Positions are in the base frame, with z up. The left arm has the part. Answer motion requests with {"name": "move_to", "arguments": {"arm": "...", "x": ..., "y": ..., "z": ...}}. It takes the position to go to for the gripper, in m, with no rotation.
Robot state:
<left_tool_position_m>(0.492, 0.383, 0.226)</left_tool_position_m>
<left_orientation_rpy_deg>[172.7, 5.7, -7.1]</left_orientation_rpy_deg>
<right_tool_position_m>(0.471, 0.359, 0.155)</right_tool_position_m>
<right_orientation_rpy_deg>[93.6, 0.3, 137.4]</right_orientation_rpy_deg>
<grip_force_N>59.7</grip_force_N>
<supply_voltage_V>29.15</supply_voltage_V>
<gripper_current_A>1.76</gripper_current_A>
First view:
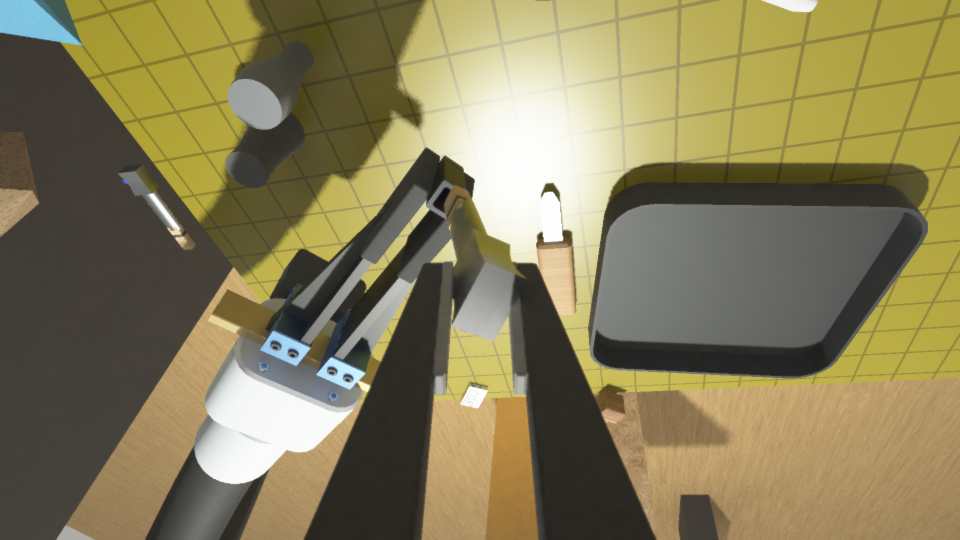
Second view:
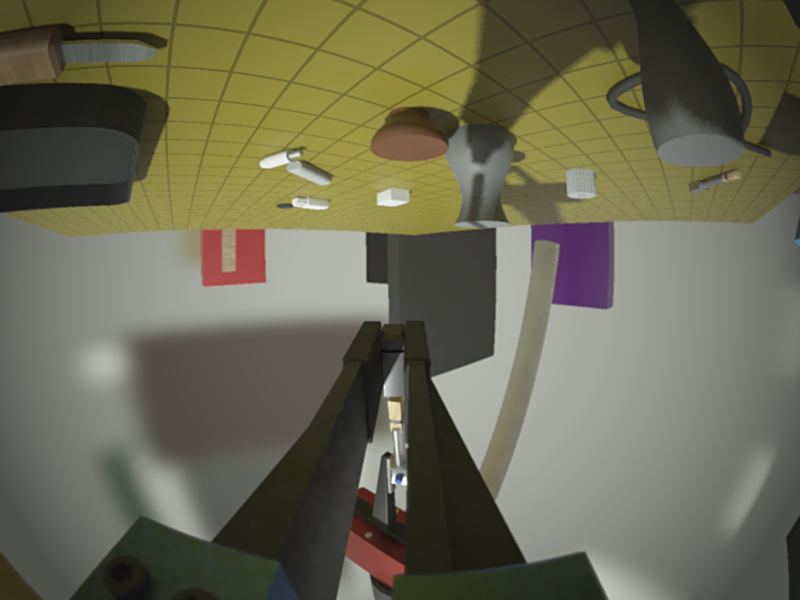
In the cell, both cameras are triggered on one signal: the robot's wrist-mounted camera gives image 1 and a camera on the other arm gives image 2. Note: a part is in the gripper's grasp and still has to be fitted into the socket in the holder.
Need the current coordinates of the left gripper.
(0.492, 0.383, 0.226)
